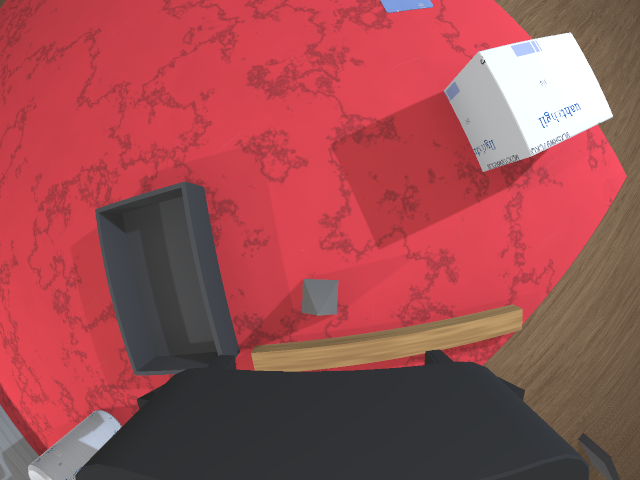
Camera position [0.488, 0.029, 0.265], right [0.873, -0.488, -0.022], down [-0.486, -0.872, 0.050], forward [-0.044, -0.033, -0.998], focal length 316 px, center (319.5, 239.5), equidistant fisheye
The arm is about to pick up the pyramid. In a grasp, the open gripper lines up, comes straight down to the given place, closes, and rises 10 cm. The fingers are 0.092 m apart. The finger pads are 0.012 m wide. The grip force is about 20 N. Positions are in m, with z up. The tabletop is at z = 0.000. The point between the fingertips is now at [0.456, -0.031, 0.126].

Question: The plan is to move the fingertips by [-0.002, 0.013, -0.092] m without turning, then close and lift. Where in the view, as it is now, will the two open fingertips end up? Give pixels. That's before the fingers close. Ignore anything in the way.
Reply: [258, 301] and [379, 298]

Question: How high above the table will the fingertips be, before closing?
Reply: 0.034 m

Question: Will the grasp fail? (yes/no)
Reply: no
